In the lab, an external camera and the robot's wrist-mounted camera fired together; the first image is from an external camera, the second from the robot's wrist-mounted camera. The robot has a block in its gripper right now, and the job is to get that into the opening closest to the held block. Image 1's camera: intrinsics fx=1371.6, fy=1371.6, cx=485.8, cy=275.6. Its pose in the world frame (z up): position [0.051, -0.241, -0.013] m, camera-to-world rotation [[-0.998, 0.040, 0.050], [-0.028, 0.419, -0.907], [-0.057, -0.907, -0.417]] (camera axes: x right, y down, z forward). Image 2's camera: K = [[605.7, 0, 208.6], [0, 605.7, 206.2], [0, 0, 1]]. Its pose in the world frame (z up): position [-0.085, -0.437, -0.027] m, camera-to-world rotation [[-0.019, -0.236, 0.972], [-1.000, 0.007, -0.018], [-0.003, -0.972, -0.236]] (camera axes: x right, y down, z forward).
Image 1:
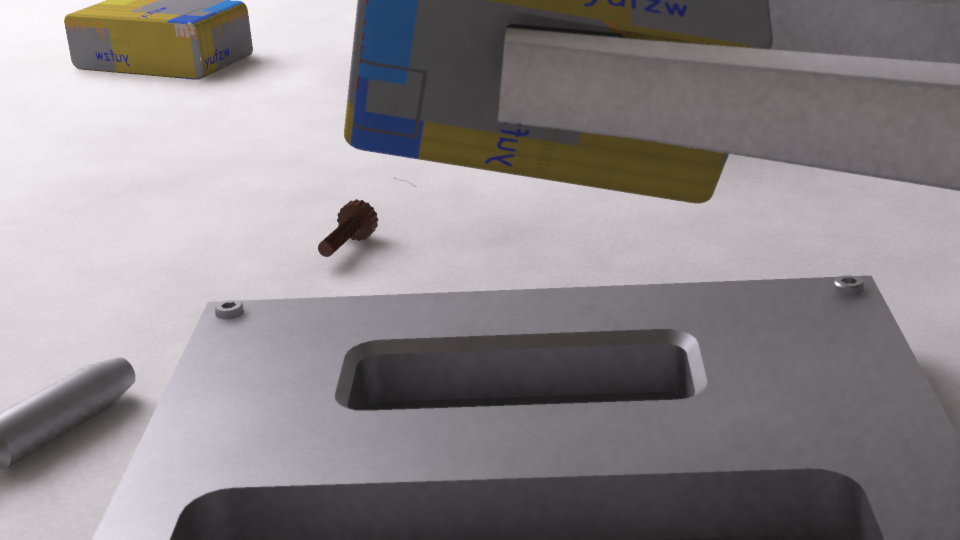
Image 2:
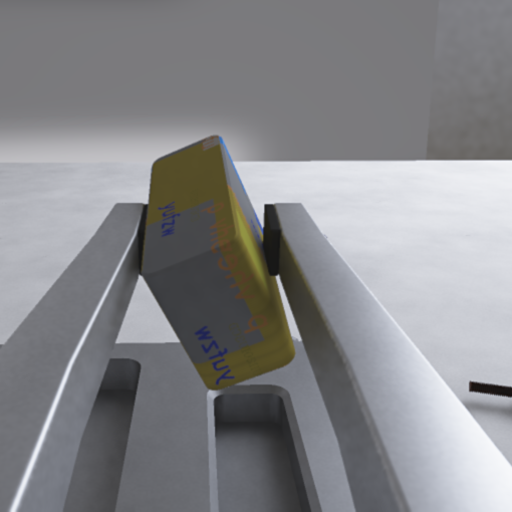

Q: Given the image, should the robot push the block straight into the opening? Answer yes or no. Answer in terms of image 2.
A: No. Swing the block's rear end 22.1° right and 15.7° away from the camera, pivoting on its leading end. Move the block 4.9 mm right and 4.4 mm away from the camera. Then slide it straight in.
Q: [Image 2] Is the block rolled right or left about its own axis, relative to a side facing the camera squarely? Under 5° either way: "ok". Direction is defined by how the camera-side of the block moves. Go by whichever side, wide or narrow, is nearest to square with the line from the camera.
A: Left
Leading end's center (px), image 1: [531, 135]
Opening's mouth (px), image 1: [520, 368]
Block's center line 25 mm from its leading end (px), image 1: [562, 9]
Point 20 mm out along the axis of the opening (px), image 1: [514, 264]
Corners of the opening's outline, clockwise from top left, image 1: [358, 345], [684, 333], [698, 392], [343, 405]
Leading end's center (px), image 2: [239, 297]
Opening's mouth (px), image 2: [256, 446]
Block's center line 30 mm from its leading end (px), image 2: [189, 197]
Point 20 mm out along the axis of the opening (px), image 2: [257, 379]
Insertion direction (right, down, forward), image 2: [0.00, 0.97, 0.24]
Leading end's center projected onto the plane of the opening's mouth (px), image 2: [237, 455]
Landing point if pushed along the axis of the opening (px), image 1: [542, 381]
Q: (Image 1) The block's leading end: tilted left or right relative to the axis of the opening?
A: Left
